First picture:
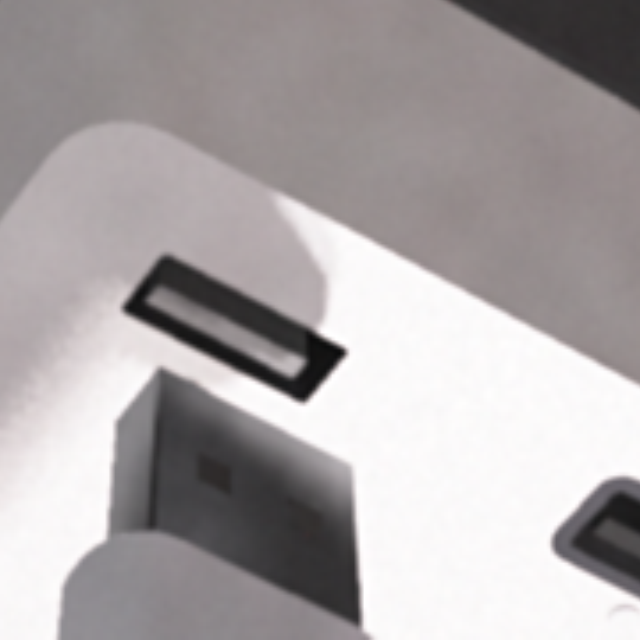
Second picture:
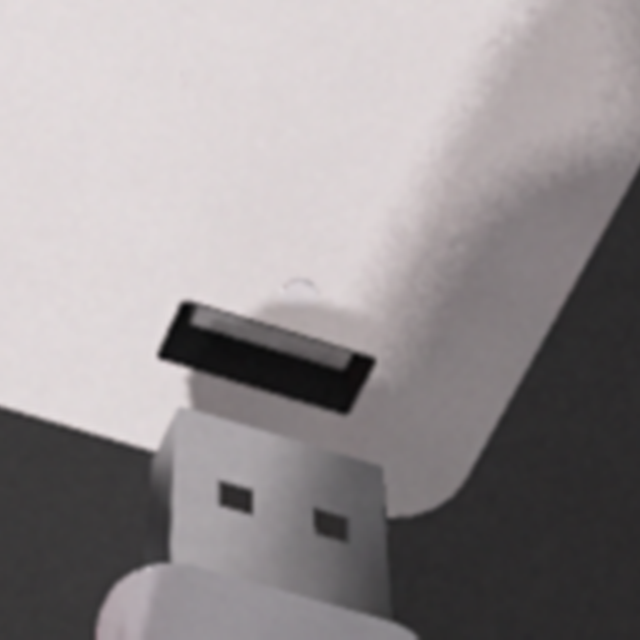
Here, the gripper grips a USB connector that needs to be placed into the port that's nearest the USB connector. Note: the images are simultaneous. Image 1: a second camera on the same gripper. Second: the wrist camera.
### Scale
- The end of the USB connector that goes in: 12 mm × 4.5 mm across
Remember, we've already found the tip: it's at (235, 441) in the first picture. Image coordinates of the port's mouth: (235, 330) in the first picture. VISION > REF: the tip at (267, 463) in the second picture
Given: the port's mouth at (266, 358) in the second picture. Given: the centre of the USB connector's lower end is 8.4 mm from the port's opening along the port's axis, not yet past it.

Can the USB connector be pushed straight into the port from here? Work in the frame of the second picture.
Yes. It's lined up and straight, so slide it straight in.
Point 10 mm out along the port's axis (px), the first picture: (234, 464)
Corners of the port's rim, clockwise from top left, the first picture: (164, 251), (353, 350), (304, 407), (117, 310)
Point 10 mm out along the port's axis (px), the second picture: (267, 483)
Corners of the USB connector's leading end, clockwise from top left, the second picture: (178, 402), (384, 463), (353, 522), (149, 462)
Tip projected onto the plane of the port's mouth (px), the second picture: (266, 358)
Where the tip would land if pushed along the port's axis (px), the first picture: (236, 330)
